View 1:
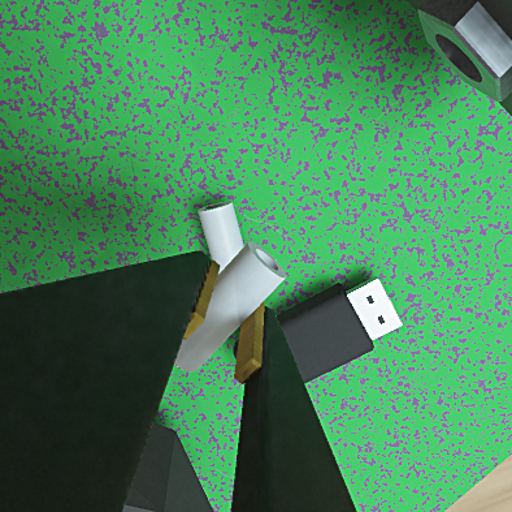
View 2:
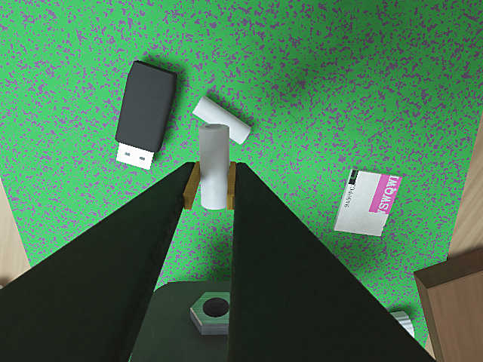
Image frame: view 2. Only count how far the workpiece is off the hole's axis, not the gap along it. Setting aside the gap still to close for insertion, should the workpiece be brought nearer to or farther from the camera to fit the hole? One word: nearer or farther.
farther
